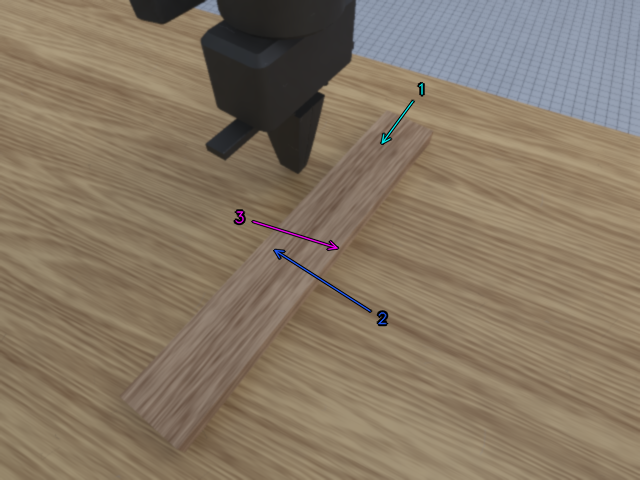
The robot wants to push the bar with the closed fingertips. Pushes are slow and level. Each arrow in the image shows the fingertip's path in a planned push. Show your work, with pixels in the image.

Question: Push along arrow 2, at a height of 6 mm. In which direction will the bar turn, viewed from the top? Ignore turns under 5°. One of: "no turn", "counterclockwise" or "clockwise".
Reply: Center of mass: (309, 241)
Path: (370, 311) to (275, 250)
Looking along the push, its line passes 18 mm left of the center of mass.
Pushing on the left turns it clockwise.
Answer: clockwise
